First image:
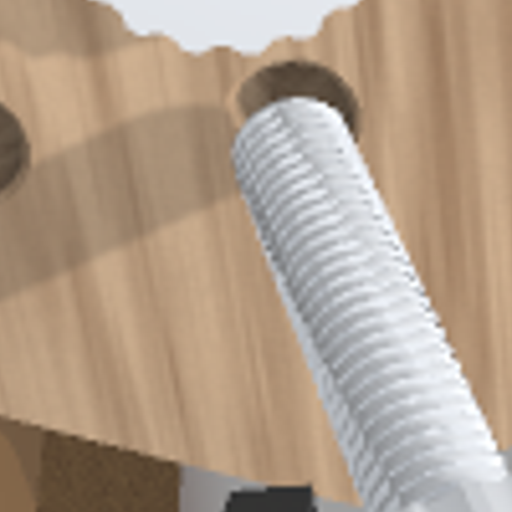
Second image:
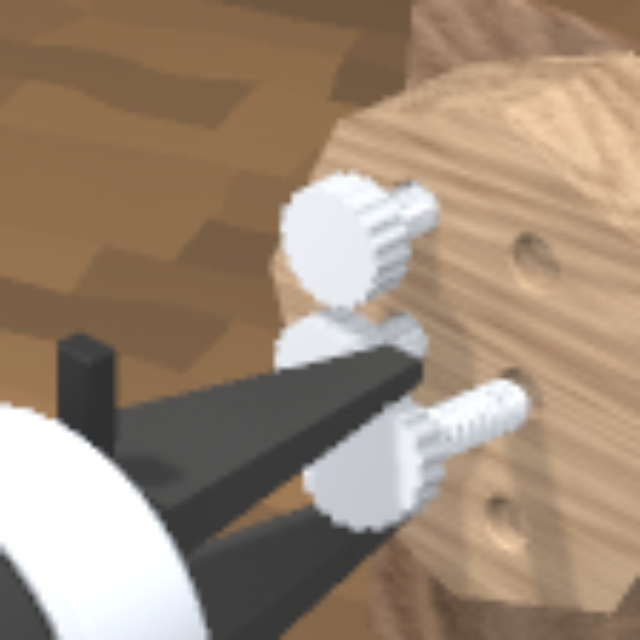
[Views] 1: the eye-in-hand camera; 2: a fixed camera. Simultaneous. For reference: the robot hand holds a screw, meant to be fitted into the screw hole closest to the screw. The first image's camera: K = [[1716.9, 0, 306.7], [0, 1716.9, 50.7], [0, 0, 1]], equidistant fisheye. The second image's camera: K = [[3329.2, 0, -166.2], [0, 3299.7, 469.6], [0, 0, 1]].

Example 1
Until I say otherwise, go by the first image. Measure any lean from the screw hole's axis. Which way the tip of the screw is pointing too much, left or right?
It points too much to the left.
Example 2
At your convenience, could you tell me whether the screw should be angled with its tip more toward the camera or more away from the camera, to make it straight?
Away
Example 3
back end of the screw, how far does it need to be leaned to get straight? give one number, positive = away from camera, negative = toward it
-8.9°
